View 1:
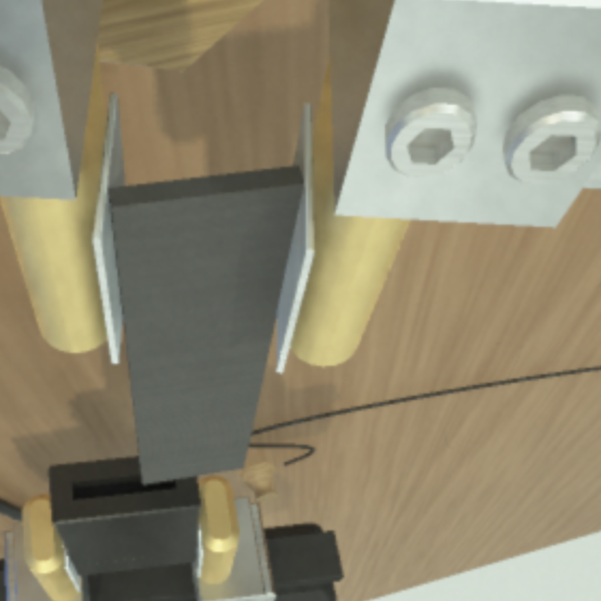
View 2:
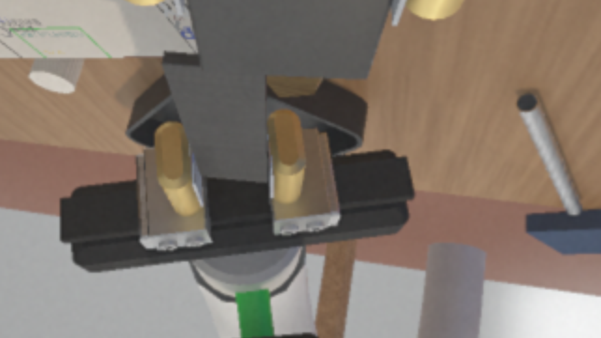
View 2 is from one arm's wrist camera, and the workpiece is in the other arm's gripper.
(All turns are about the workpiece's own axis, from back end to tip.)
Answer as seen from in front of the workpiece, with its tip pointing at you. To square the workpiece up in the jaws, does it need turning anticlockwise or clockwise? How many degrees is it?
13° anticlockwise
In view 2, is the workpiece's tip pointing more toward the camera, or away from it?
toward
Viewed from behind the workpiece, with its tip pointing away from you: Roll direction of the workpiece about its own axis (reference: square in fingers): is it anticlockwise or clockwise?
anticlockwise
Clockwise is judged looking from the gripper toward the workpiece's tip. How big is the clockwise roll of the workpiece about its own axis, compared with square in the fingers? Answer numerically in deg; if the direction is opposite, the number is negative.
-13
